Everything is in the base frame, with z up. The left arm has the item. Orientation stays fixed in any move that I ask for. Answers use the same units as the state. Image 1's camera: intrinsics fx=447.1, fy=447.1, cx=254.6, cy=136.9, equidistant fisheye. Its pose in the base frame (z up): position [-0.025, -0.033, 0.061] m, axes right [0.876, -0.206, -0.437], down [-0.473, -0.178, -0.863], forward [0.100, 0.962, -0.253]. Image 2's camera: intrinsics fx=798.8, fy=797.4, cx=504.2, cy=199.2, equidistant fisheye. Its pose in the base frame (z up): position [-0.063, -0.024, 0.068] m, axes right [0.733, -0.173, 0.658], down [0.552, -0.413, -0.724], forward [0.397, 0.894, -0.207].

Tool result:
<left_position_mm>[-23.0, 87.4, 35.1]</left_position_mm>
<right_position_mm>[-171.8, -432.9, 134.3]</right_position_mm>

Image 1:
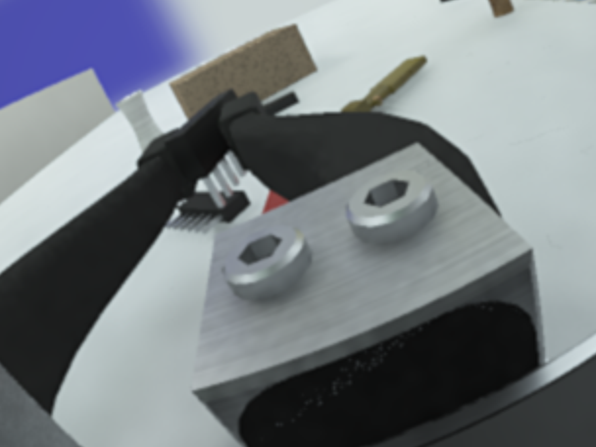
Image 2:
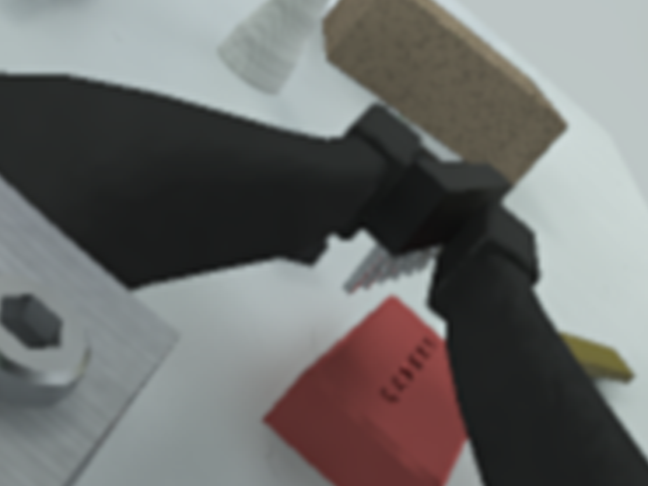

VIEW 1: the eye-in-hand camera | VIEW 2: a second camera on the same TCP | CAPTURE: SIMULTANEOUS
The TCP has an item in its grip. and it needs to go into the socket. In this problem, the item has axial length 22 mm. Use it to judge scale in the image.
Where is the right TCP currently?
[-171.8, -432.9, 134.3]
